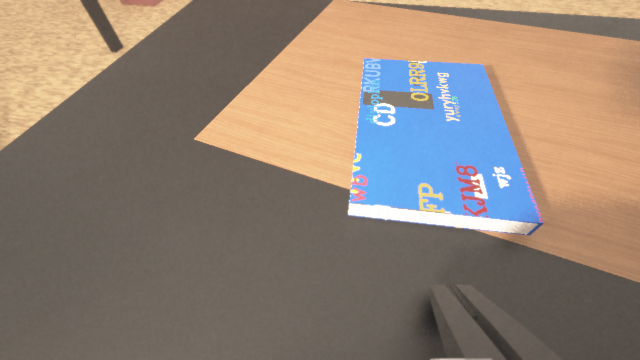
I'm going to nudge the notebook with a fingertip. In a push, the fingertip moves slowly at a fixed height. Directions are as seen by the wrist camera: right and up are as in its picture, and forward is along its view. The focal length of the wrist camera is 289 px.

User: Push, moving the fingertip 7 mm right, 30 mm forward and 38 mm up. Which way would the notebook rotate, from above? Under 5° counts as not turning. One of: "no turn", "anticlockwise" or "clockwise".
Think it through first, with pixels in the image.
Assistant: The push goes from (448, 288) to (436, 198).
In the image, it goes mostly up.
The center of mass is at (427, 126).
The push's line passes through the center of mass.
Pushing up, through the center of mass, slides it with almost no turn.
Answer: no turn
